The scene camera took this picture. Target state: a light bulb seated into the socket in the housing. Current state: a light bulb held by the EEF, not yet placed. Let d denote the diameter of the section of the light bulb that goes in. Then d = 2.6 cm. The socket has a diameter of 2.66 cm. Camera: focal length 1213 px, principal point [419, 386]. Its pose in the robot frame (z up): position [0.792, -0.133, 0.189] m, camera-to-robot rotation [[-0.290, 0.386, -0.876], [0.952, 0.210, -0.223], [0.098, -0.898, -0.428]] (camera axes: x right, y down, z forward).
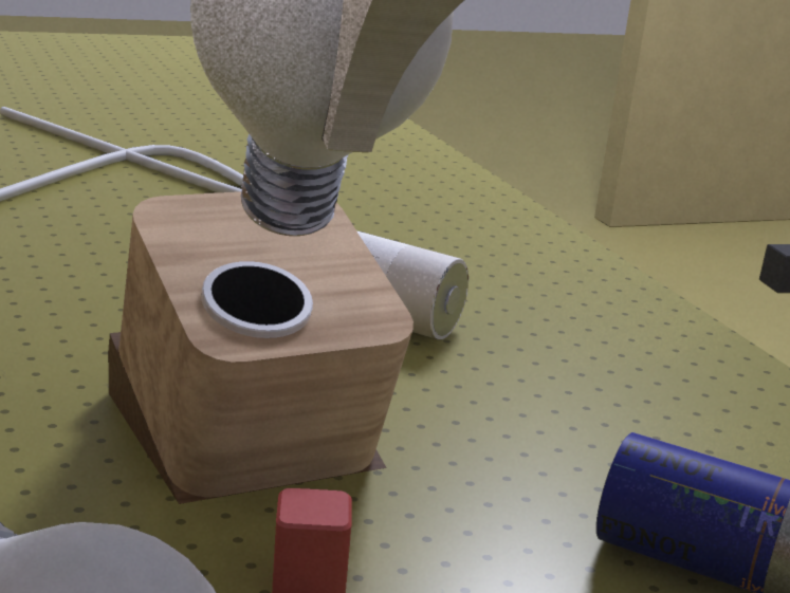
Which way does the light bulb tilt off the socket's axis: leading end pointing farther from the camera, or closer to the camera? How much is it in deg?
farther, 11.4 degrees
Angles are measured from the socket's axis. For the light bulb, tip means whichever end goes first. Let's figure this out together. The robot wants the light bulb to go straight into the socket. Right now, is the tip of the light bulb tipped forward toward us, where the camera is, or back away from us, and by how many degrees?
Back away from us, 11.4 degrees.
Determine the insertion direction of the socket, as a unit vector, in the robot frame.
[-0.21, -0.22, -0.95]
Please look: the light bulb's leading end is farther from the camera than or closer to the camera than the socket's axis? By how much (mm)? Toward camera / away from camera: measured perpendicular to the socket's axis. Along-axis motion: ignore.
farther, 0.7 mm
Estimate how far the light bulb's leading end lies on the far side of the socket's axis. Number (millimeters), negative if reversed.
0.7
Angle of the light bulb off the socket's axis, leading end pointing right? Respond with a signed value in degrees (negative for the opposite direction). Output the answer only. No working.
0.5
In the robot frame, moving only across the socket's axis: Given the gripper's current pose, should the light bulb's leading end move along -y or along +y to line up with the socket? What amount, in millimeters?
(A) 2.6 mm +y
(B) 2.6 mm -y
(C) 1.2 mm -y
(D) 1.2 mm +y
B
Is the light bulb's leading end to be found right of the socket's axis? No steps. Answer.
yes
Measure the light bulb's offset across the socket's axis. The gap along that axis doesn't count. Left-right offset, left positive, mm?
-3.0 mm
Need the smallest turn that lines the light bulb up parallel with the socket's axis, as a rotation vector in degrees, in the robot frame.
[3, -11, 2]
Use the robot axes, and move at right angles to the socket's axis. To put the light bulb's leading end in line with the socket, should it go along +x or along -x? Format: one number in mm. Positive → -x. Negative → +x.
-1.6
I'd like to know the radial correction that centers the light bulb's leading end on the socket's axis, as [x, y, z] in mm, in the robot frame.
[1.6, -2.6, 0.2]
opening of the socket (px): [258, 294]
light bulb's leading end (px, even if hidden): [287, 203]
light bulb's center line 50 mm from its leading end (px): [316, 53]
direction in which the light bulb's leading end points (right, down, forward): [-0.22, 0.58, 0.78]
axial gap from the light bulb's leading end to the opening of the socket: 31.6 mm
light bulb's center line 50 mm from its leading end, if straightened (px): [322, 31]
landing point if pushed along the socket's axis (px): [268, 295]
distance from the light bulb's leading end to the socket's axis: 3.0 mm
